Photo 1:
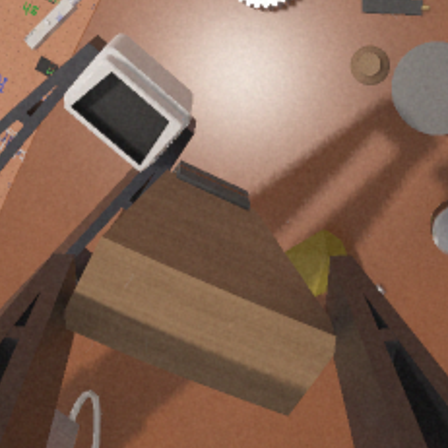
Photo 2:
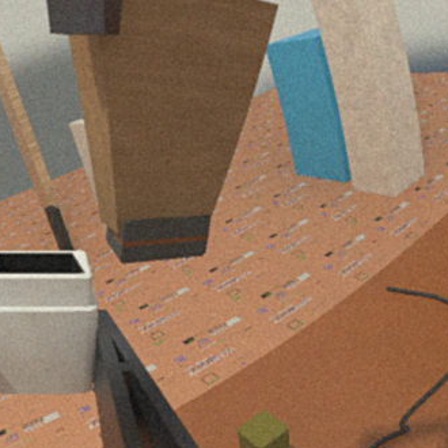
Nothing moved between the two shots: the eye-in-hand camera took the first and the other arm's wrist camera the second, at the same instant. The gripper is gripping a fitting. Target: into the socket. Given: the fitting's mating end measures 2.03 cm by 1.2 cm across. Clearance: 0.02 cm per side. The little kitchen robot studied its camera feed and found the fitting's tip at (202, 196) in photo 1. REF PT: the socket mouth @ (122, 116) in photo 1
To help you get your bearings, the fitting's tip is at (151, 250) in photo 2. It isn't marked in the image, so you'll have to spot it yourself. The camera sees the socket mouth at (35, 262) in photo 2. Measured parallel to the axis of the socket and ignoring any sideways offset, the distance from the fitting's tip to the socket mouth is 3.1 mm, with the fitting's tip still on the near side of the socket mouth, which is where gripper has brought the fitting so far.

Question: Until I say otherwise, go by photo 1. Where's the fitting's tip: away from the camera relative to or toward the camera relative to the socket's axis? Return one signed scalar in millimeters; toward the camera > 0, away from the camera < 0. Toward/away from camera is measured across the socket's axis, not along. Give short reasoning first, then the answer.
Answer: Photo 1: tip at (202, 196), socket at (122, 116)
Photo 2: tip at (151, 250), socket at (35, 262)
Let g be the gap along the axis, d the offset away from photo 1's camera, and s the offset to the right in photo 1
s ≈ 21.4 mm
In photo 1 it looks 8.1 mm out along the axis: 0.29 g + 0.93 d - 0.22 s = 8.1
In photo 2 it looks 2.4 mm out along the axis: 0.93 g - 0.33 d + 0.18 s = 2.4
Solving: g = 3.0 mm, d = 12.8 mm
Answer: -12.8
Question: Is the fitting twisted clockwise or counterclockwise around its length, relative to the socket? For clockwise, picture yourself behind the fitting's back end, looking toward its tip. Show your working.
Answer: Across its tip, its midline runs from (164, 178) to (240, 213)
Matched to the socket, that would run from (170, 170) to (233, 221)
So it's rolled about 15° counterclockwise
Answer: counterclockwise
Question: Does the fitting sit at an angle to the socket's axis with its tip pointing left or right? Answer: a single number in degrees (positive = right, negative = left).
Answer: -1
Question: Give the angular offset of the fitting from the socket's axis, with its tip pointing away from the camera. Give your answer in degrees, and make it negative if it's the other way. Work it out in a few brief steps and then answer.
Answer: If it were straight, the fitting would be seen about 22° from end-on
It's seen about 24° from end-on
Its back end leans 24 - 22 = 2° away from the camera, so its tip points toward the camera
Answer: -2
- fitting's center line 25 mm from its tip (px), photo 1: (202, 249)
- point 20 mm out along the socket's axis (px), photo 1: (109, 143)
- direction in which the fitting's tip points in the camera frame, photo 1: [0.02, -0.28, 0.96]
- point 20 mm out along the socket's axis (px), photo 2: (34, 170)
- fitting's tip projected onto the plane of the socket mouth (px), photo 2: (150, 263)
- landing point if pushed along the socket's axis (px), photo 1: (202, 191)
